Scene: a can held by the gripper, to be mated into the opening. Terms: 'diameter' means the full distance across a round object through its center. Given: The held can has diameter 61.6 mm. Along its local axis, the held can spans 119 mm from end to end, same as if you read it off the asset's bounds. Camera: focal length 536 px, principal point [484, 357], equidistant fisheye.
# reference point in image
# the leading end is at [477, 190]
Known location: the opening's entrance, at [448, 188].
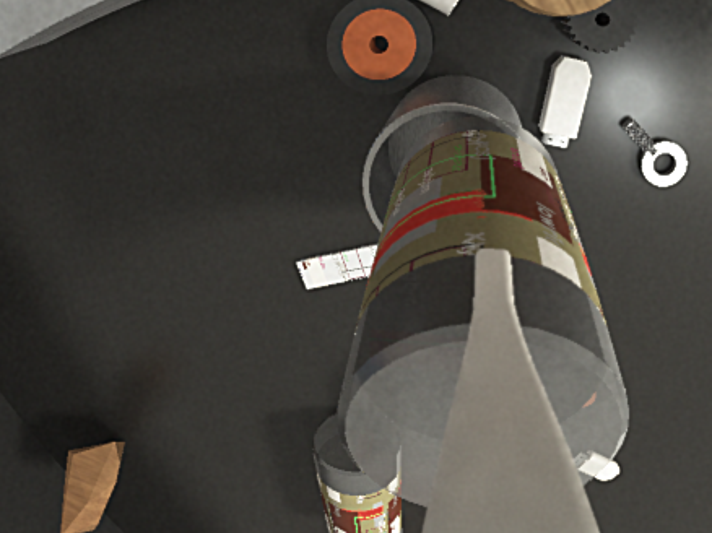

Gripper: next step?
Tilt the can's back end 4.1° nearer to the camera, pivoting on its leading end. Shift the can 11.4 mm to the left and 3.0 mm further from the camera. Then guide it straight in.
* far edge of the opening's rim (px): [444, 258]
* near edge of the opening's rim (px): [453, 111]
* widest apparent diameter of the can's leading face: 150 px
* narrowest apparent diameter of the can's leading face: 133 px
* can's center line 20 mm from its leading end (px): [478, 214]
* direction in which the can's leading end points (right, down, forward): [-0.02, -0.68, 0.73]
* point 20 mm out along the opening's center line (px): [445, 207]
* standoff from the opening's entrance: 8.5 mm
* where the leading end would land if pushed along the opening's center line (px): [477, 183]
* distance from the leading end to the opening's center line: 11.8 mm
